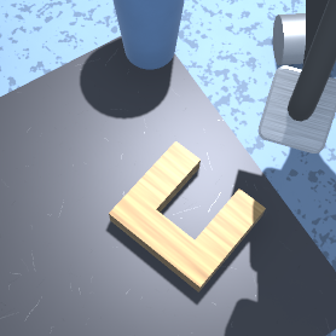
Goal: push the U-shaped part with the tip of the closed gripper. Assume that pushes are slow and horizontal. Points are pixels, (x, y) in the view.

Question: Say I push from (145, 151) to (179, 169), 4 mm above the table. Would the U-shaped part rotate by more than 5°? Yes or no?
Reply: Yes
